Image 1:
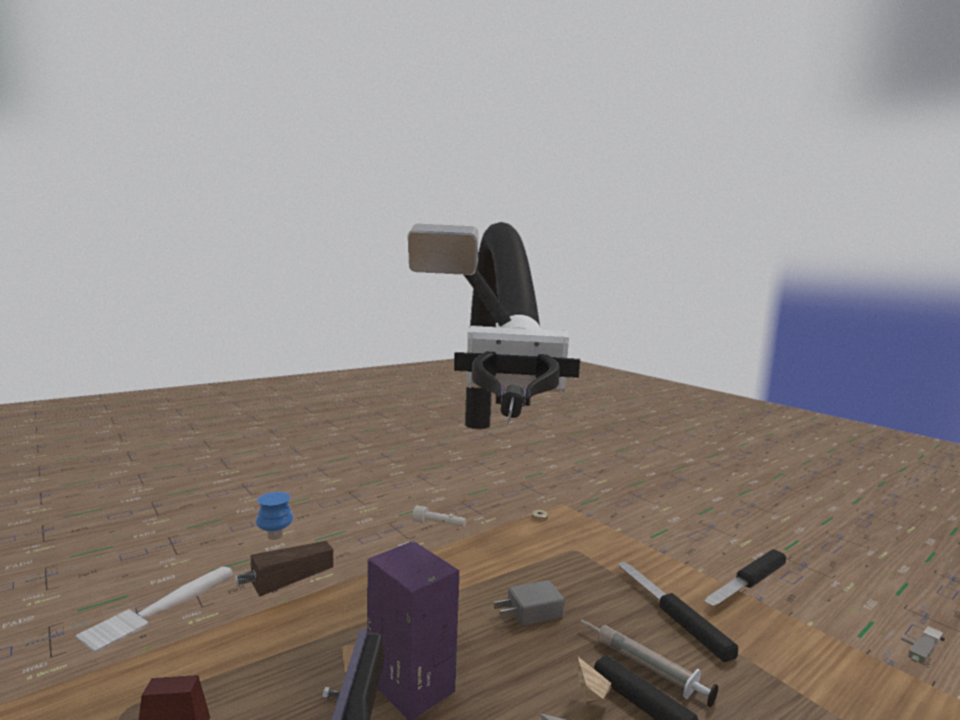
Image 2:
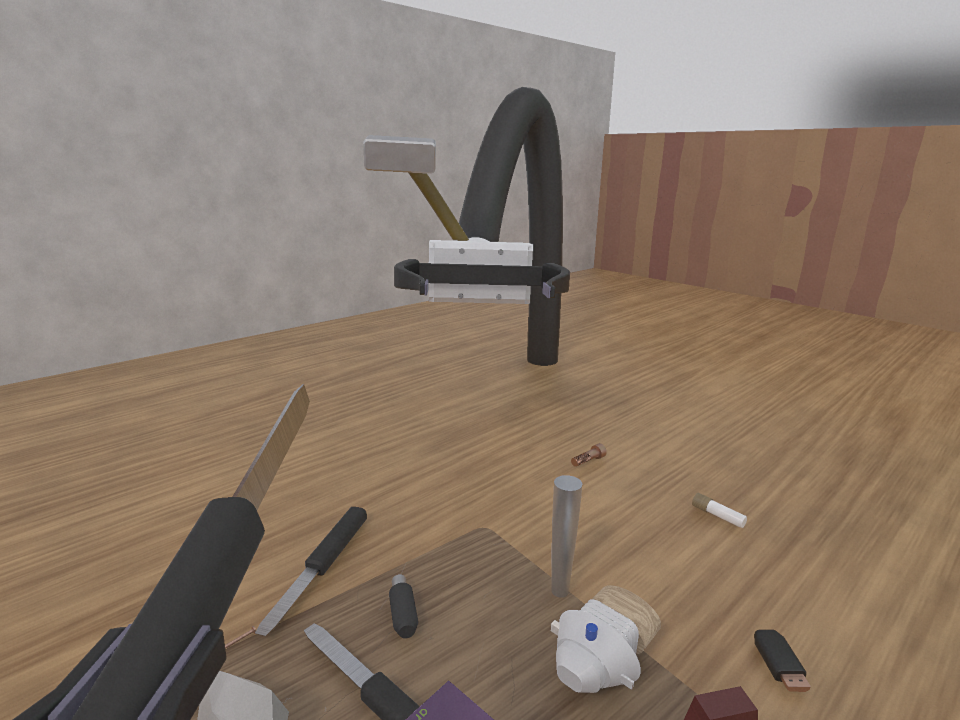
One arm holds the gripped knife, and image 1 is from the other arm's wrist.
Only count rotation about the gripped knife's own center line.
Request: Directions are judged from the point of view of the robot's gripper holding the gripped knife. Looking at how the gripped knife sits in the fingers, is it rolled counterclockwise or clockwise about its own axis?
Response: Counterclockwise
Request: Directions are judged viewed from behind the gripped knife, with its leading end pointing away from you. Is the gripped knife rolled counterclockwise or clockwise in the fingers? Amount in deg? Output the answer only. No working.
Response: 8° counterclockwise
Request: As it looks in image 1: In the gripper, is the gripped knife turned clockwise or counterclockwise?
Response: Clockwise
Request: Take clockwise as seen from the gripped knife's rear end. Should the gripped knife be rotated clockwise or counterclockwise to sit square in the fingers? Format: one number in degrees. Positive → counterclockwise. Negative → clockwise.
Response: -8
